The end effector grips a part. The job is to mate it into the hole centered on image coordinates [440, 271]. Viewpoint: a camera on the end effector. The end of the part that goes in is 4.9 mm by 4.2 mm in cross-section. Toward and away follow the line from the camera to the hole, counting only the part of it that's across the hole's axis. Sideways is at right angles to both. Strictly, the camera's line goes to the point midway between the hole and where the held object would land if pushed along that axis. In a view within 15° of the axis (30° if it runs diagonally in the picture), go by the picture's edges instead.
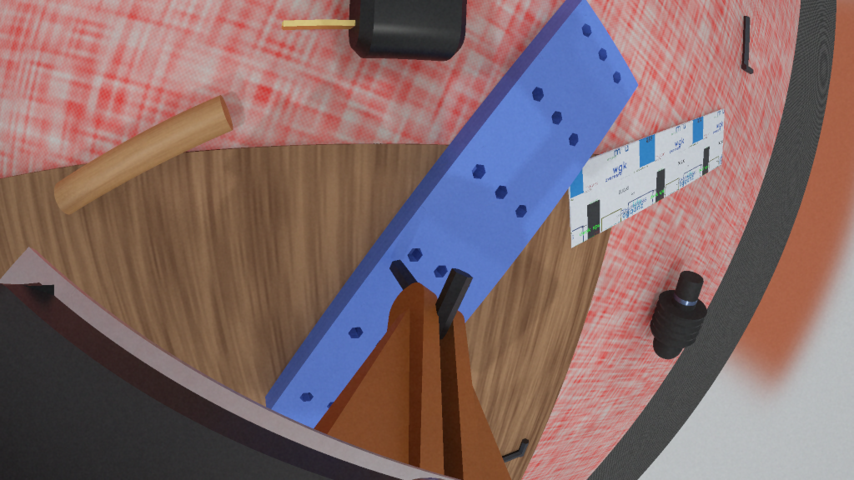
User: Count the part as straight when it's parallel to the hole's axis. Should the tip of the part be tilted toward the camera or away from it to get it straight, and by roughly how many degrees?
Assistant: Toward the camera, 7°

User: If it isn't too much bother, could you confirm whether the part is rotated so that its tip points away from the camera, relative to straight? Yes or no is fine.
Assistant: Yes

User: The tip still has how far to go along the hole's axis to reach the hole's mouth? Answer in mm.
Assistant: 3.0 mm

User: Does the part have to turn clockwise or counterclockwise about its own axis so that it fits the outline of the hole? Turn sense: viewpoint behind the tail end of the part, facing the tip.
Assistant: clockwise

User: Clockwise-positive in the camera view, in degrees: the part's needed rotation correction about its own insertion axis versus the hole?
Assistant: 14°

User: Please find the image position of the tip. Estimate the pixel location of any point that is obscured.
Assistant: (396, 266)

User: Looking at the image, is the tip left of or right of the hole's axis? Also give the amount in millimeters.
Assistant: 9.6 mm left

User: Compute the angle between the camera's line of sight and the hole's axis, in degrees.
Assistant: 37

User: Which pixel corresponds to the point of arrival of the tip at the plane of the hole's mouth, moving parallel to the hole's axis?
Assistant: (393, 262)

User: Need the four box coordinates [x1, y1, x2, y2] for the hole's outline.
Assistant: [433, 265, 447, 277]

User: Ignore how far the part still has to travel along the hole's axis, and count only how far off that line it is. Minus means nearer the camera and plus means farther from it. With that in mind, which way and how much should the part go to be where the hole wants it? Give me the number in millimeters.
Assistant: +14.1 mm

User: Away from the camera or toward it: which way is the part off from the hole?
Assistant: toward

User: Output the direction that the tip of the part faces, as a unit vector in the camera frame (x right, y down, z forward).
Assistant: [-0.32, -0.29, 0.90]
